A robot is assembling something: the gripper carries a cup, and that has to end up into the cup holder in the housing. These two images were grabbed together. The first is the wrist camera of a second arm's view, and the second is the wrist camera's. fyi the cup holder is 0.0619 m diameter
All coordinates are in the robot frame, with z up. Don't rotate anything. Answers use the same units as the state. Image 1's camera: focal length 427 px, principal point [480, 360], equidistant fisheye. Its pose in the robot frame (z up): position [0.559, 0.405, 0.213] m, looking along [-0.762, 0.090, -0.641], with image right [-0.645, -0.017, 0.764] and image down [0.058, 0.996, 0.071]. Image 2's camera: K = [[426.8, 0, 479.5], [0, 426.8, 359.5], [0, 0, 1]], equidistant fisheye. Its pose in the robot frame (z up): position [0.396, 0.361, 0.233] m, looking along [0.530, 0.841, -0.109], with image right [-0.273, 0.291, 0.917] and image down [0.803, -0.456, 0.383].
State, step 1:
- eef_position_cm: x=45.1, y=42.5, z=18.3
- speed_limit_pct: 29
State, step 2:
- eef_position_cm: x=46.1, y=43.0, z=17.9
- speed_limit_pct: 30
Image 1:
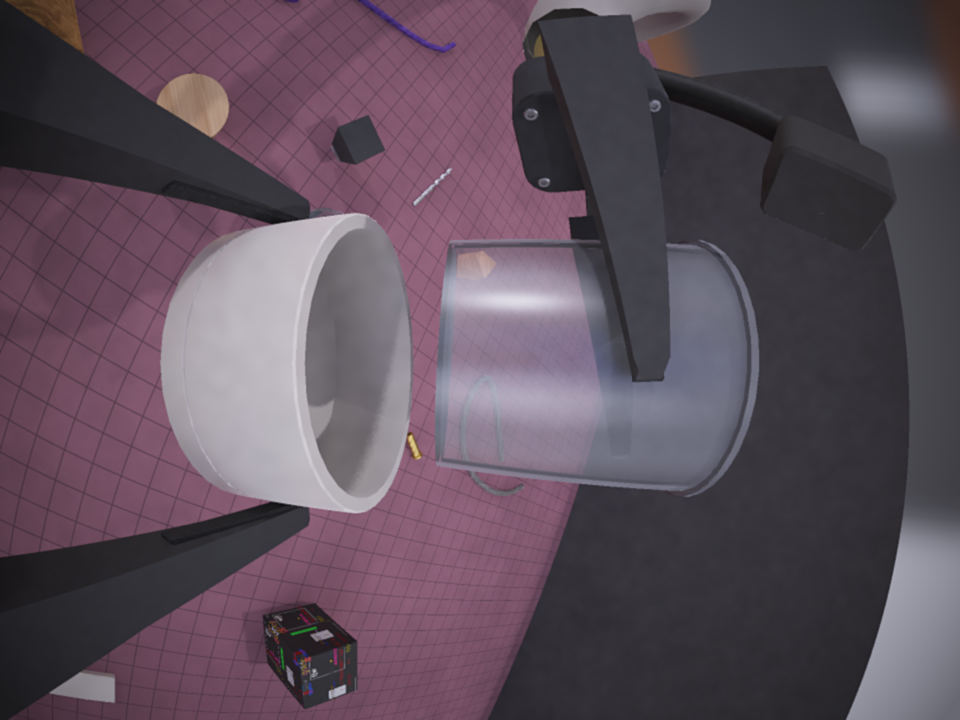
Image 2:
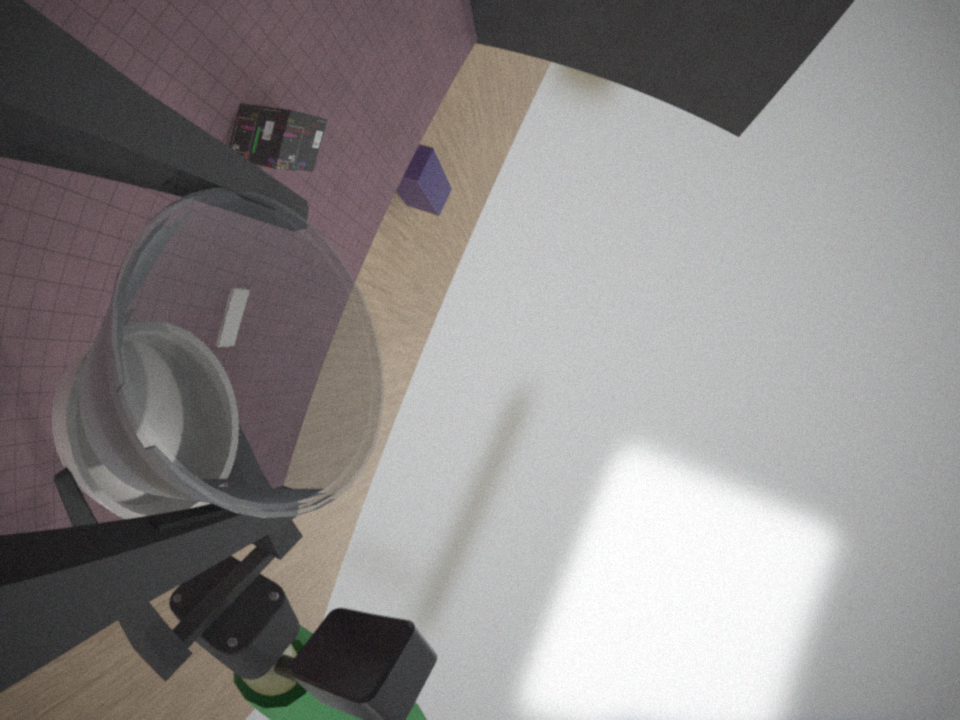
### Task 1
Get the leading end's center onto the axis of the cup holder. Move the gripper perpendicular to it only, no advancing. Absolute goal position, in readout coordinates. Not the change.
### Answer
x=46.8, y=43.2, z=18.3
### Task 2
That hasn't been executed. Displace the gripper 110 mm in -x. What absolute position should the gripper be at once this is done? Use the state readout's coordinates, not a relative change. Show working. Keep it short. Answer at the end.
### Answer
Now at x=46.1, y=43.0, z=17.9
Move by x=-11.0, y=0.0, z=0.0
x: 46.1 - 11.0 = 35.1
y: 43.0 + 0.0 = 43.0
z: 17.9 + 0.0 = 17.9
Answer: x=35.1, y=43.0, z=17.9
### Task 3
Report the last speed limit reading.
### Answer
30%
